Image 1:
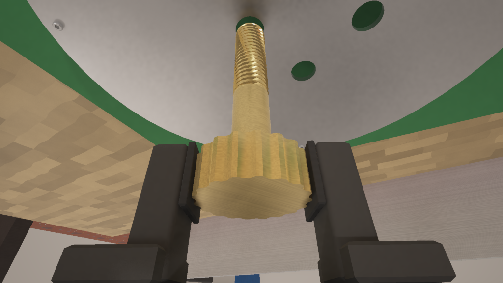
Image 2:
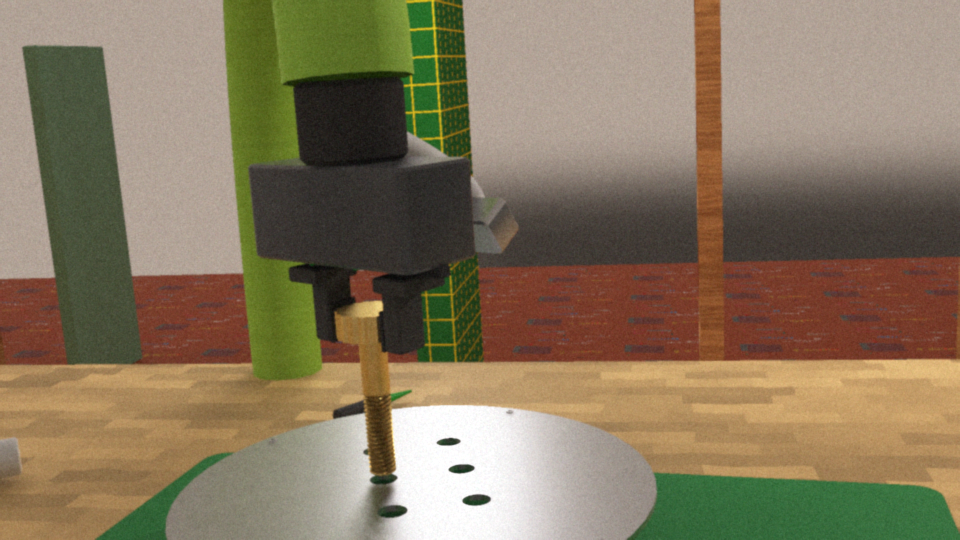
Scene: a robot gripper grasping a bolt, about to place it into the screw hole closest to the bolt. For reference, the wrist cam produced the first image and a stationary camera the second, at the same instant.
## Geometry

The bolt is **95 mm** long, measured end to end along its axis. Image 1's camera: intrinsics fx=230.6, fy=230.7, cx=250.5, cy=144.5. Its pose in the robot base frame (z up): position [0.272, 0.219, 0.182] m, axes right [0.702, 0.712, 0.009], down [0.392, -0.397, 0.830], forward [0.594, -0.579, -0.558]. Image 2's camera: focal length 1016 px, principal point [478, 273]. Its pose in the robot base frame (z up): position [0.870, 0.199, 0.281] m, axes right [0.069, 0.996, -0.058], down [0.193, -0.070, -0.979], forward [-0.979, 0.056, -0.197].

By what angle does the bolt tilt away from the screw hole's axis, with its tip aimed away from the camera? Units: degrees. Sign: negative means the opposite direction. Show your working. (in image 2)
If it were straight, the bolt would be seen about 68° from end-on
It's seen about 68° from end-on
Its rear end leans 68 - 68 = 0°
Final answer: 0
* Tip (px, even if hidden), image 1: [250, 35]
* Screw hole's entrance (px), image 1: [249, 30]
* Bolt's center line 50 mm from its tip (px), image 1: [250, 102]
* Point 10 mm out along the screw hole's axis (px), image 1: [250, 41]
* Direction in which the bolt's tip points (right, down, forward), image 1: [-0.01, -0.83, 0.56]
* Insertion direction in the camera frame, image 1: [-0.01, -0.83, 0.56]
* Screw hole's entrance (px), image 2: [383, 478]
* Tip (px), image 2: [383, 470]
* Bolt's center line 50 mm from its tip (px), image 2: [376, 386]
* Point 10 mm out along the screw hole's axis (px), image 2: [382, 462]
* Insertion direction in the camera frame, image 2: [0.06, 0.98, 0.20]
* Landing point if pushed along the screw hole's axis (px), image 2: [383, 478]
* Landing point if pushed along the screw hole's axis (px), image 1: [249, 30]
